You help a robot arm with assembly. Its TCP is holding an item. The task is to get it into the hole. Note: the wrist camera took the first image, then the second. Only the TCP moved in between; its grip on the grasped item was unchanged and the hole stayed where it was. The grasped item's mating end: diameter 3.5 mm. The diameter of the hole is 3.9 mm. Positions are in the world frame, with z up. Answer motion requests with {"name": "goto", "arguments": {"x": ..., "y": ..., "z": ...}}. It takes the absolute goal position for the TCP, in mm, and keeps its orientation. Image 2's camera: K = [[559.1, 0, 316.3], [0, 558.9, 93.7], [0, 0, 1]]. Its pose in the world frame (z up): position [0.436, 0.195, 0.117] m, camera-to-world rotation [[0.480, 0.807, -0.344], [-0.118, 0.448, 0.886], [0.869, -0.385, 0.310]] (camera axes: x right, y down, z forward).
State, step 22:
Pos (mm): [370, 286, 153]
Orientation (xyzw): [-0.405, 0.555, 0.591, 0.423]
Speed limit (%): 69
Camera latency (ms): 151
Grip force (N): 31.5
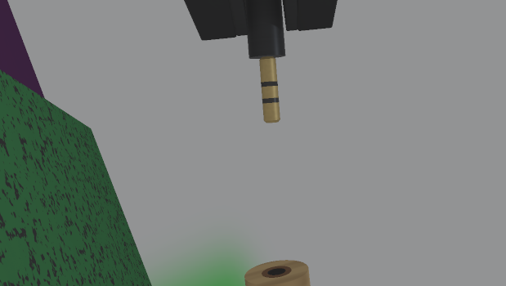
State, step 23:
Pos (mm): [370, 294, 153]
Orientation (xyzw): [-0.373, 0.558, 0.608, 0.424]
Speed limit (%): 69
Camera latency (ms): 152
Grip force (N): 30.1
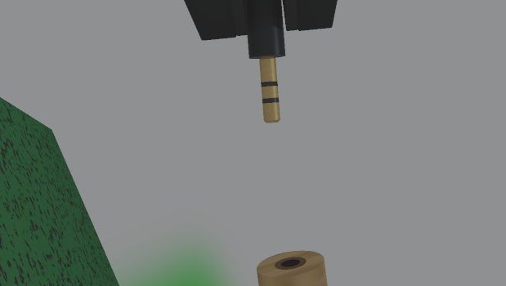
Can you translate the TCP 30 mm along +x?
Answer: {"name": "goto", "arguments": {"x": 400, "y": 294, "z": 153}}
